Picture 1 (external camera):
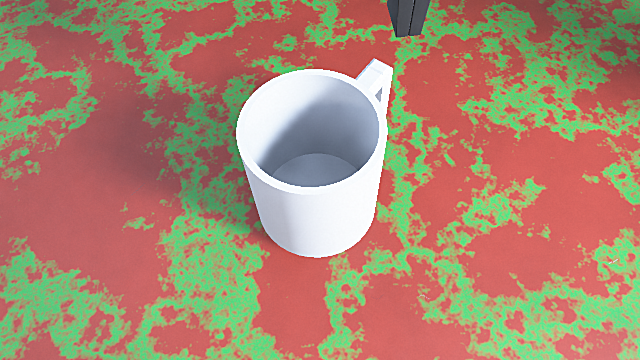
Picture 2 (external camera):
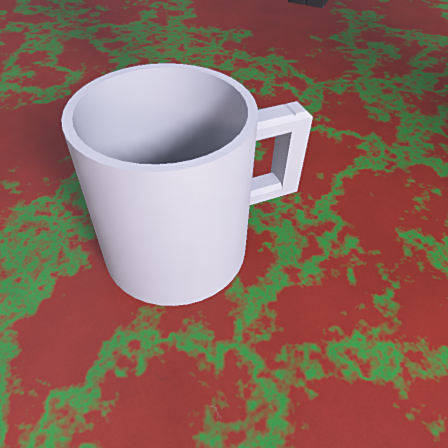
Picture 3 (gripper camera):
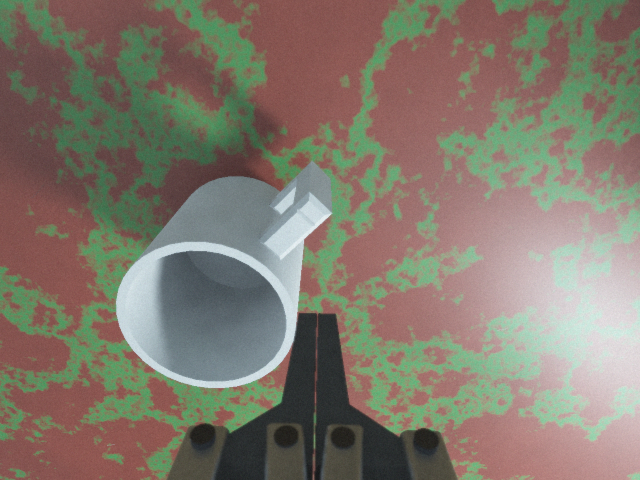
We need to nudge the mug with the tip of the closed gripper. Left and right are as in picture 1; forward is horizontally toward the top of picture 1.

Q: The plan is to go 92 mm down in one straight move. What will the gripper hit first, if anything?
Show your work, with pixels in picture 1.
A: Path of the gripper's tip: (403, 19) to (384, 141)
Height above the table: 113 mm to 21 mm
After 51 mm, a finger hits the mug at (378, 83).
Answer: The mug
